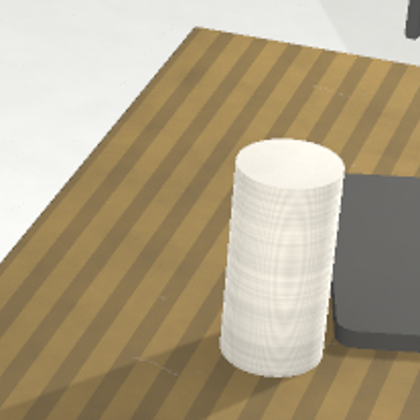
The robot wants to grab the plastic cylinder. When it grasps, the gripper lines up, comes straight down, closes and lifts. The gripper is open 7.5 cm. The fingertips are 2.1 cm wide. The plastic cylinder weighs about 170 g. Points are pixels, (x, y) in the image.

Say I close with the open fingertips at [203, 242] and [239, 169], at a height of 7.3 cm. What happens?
It slips out as the fingers close.
